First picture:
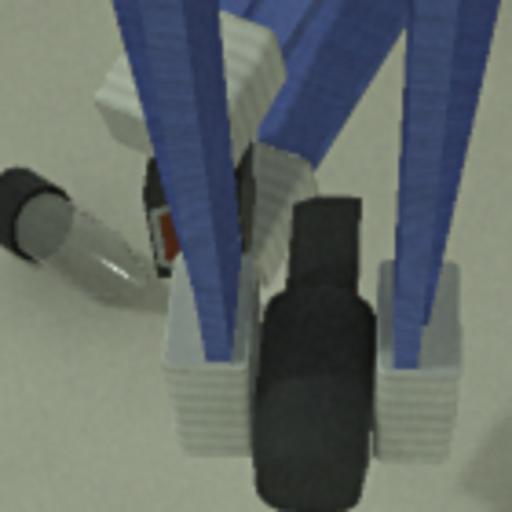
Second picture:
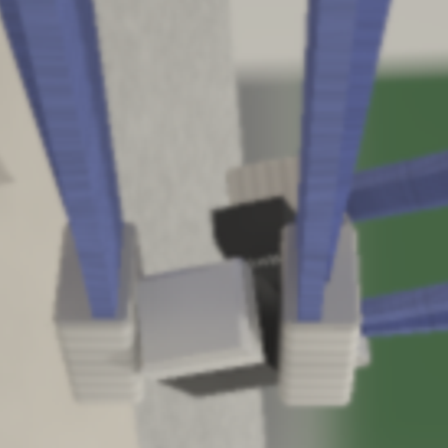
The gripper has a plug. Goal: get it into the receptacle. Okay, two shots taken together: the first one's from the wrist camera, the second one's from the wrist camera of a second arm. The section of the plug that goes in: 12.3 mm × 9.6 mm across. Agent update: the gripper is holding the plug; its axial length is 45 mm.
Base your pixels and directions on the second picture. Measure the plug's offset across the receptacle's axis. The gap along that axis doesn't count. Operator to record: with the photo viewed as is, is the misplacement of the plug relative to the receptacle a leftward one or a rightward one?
Rightward
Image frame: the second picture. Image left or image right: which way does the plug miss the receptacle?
Image right
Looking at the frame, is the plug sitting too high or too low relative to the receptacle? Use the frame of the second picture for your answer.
Too high
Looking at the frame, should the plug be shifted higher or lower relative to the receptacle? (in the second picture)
Lower
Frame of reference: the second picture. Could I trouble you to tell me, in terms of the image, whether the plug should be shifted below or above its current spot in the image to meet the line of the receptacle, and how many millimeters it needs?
Below, 19.3 mm
